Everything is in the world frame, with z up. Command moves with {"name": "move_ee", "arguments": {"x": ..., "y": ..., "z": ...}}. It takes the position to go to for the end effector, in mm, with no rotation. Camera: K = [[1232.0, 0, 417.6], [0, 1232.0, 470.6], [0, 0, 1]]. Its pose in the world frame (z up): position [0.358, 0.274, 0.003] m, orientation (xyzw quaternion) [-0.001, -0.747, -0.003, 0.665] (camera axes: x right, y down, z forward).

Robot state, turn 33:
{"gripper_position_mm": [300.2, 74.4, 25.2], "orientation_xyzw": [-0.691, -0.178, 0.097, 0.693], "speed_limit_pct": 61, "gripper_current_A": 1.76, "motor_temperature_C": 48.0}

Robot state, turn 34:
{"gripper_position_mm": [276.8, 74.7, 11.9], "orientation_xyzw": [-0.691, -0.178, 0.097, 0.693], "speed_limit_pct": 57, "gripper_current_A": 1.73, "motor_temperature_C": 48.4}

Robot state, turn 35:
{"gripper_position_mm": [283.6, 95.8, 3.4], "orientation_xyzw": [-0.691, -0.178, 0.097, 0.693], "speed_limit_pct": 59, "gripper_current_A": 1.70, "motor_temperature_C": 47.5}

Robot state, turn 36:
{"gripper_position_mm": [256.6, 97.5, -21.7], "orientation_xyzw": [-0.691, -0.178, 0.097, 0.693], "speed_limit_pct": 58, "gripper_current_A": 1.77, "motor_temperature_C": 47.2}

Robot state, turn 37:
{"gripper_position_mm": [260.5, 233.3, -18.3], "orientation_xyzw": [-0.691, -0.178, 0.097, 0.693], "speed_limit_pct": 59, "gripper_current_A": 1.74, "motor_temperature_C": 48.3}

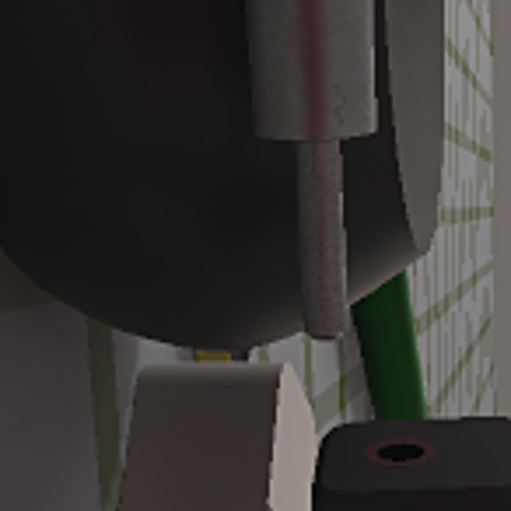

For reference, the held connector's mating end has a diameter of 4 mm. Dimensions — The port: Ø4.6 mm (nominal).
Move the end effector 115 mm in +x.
{"name": "move_ee", "arguments": {"x": 375.5, "y": 233.3, "z": -18.3}}
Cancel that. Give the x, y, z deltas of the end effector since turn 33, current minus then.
[-39.7, 158.9, -43.5]
